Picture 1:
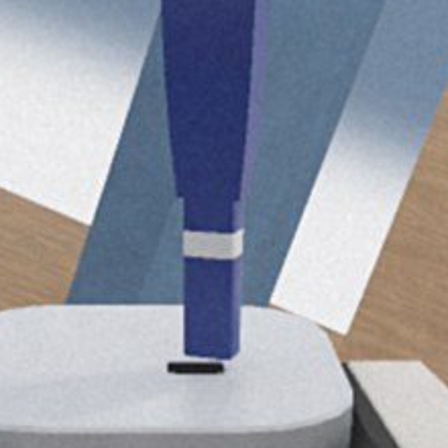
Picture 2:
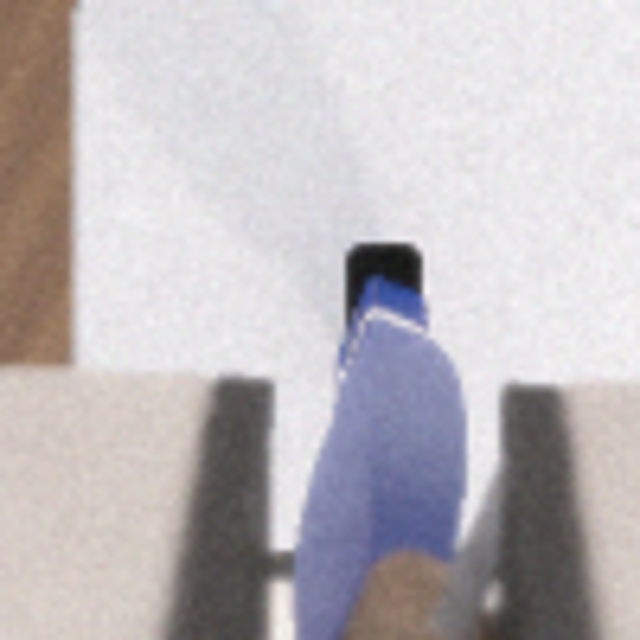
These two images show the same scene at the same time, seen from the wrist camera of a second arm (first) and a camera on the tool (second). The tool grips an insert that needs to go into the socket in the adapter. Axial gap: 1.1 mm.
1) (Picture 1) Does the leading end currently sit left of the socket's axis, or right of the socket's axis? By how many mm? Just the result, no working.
right, 1.2 mm
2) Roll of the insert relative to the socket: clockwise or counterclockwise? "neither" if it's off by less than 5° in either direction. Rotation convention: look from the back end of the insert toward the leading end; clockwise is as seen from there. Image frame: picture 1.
clockwise
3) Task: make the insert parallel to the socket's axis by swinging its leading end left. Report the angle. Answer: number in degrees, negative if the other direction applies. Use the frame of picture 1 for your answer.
0
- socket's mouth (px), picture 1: (195, 367)
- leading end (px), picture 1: (211, 353)
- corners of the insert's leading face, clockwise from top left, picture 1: (181, 356), (193, 346), (241, 351), (230, 361)
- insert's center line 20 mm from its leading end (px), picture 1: (214, 90)
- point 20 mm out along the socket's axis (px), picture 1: (199, 106)
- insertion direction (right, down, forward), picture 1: [0.00, 0.93, 0.38]
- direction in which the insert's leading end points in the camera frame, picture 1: [0.01, 0.93, 0.38]
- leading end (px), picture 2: (382, 327)
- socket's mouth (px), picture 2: (383, 295)
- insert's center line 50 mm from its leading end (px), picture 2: (379, 610)
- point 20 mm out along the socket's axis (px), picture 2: (380, 388)
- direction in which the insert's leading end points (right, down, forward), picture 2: [-0.01, -0.27, 0.96]
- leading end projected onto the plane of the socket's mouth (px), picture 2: (382, 323)
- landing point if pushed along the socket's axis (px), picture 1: (211, 367)
